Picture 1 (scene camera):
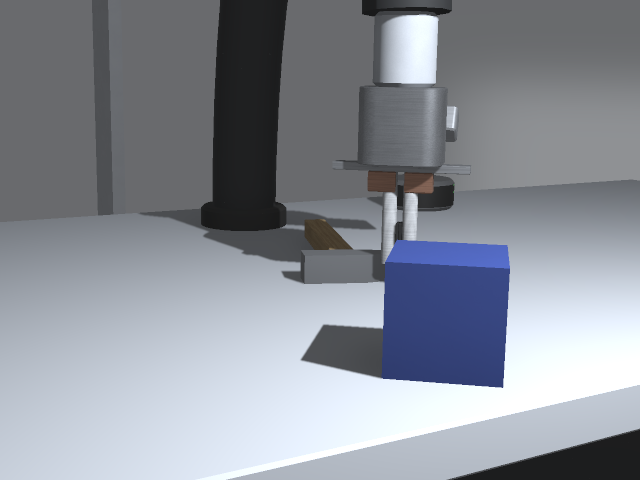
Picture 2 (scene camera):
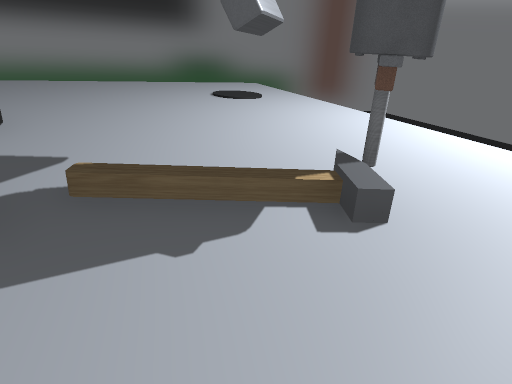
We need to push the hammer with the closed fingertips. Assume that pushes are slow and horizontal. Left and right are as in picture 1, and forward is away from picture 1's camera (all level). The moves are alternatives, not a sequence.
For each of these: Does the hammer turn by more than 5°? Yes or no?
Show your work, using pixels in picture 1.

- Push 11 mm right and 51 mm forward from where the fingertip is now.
Center of mass: (344, 263)
Path: (397, 264) to (405, 251)
Looking along the push, its line passes 45 mm right of the center of mass.
Pushing on the right turns it counterclockwise.
Answer: Yes

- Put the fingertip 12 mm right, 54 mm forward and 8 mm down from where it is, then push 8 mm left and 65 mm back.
Center of mass: (344, 263)
Path: (406, 260) to (403, 278)
Looking along the push, its line passes 49 mm left of the center of mass.
Pushing on the left turns it clockwise.
Answer: Yes

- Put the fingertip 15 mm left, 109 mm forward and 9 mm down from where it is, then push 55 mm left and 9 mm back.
Center of mass: (344, 263)
Path: (370, 248) to (308, 249)
Looking along the push, its line passes 75 mm right of the center of mass.
Pushing on the right turns it counterclockwise.
Answer: Yes

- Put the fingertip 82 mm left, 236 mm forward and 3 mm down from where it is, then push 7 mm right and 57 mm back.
Center of mass: (344, 263)
Path: (297, 216) to (303, 226)
Looking along the push, its line passes 17 mm right of the center of mass.
The fingertip meets that side 49° from head-on, so it slides along it, and the force ends up near the center of mass.
Answer: No
